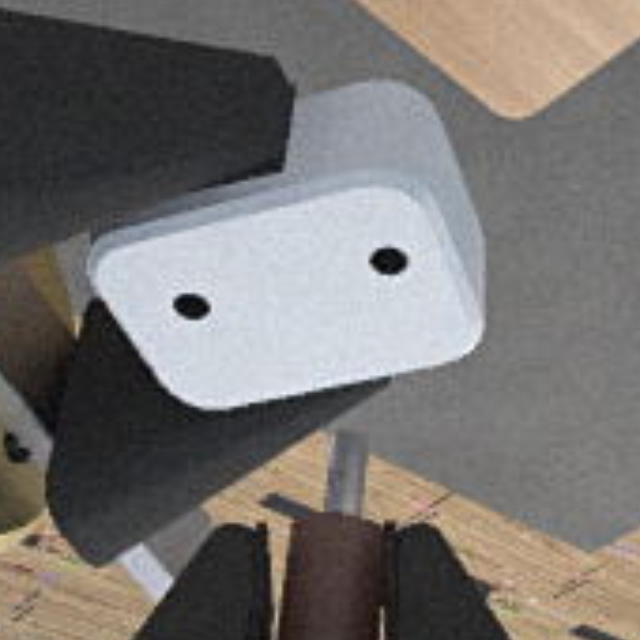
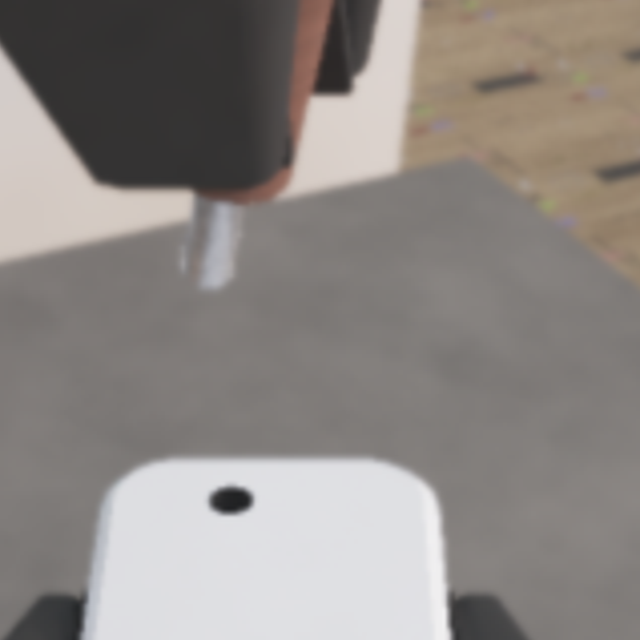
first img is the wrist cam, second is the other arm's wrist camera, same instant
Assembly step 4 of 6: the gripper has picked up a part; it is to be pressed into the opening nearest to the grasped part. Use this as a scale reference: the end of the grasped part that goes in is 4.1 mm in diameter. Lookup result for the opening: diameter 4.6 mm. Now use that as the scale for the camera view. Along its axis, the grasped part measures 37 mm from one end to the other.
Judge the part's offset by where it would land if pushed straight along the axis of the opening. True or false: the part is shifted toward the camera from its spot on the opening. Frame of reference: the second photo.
True

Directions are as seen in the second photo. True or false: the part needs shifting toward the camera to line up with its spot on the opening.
False

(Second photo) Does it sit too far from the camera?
No.

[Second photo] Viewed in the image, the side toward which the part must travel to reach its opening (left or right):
Right

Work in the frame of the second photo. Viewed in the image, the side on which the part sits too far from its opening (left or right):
Left

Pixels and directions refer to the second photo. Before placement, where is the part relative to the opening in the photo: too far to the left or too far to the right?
It's too far to the left.

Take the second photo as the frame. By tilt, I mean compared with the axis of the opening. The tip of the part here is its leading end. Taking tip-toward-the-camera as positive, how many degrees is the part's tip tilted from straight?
-8.8 degrees

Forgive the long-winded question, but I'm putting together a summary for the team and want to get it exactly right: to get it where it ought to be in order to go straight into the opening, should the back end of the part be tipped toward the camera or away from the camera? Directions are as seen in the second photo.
Away

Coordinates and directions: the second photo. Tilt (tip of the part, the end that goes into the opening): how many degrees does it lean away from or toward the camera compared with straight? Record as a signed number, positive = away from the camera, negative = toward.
8.8°

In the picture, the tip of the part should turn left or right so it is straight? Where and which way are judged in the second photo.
right
